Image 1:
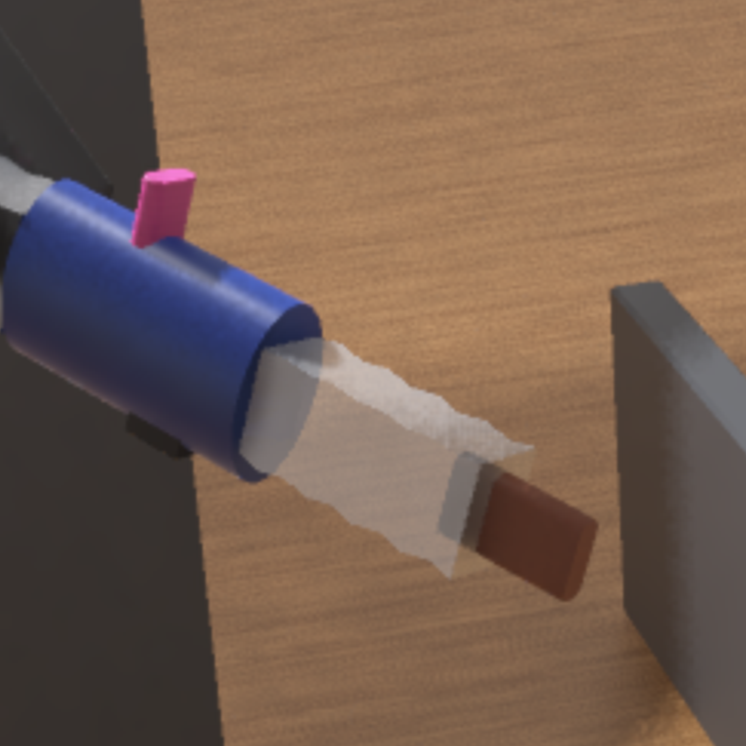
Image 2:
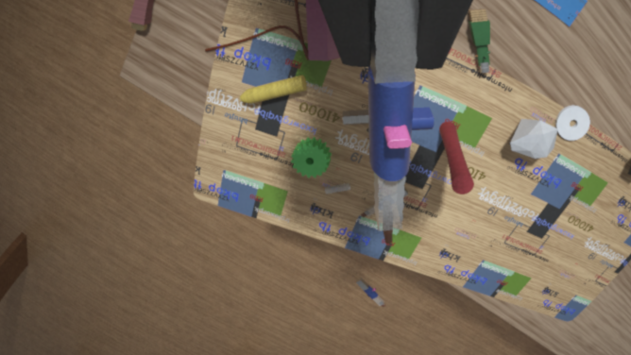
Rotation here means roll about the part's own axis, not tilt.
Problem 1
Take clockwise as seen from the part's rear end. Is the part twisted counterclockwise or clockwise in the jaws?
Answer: counterclockwise

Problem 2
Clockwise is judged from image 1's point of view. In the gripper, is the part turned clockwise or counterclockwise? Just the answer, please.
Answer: clockwise

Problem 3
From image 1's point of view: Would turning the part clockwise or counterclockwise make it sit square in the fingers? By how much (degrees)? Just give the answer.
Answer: counterclockwise, 11°
